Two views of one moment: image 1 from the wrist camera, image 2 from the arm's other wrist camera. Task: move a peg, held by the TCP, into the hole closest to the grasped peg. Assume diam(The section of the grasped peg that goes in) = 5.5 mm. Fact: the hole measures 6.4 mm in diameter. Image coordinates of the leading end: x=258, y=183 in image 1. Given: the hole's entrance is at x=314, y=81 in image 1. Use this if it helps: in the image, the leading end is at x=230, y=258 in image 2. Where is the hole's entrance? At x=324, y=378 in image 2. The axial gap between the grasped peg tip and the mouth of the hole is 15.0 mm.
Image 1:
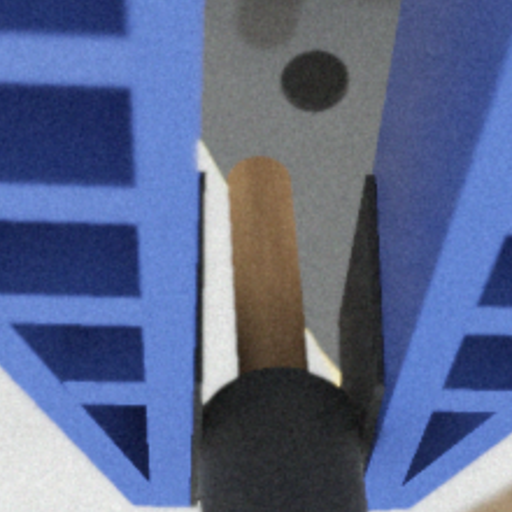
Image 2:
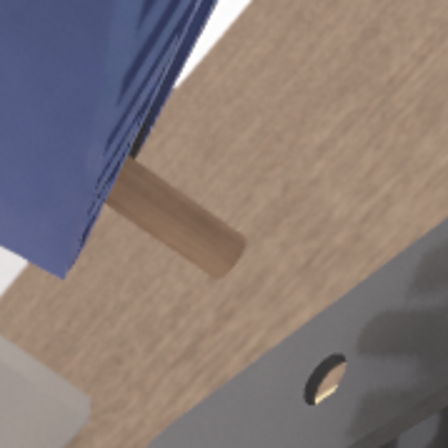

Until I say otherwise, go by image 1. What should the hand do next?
Move the peg 5.6 mm right and 0.6 mm towards the camera. Then push it straight in.
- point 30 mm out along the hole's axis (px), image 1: x=333, y=279
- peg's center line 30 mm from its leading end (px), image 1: x=277, y=428
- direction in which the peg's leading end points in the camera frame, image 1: [-0.07, -0.72, 0.69]
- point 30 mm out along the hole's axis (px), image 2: x=98, y=213
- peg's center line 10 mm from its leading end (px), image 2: x=154, y=205
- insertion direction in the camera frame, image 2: [0.80, 0.58, 0.18]
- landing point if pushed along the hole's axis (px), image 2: x=336, y=337
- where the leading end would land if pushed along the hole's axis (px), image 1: x=255, y=92

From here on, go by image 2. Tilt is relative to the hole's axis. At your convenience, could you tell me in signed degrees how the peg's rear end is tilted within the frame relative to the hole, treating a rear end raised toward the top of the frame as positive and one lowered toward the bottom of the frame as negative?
-2°

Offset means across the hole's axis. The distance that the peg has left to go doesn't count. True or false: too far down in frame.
False

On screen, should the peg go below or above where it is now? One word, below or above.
below
